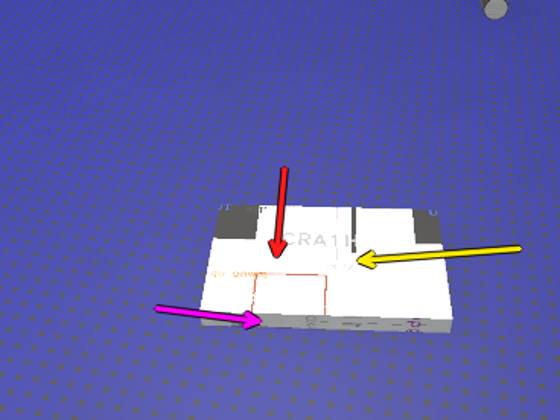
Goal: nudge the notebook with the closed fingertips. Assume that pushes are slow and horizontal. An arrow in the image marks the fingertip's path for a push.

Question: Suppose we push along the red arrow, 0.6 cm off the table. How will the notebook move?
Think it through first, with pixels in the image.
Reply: The push goes from (284, 169) to (276, 254).
In the image, it goes mostly down.
The center of mass is at (326, 264).
The push's line passes left of the center of mass.
Pushing down, left of the center of mass, turns it counterclockwise.
Answer: It slides, and turns counterclockwise by about 25° (seen from above).
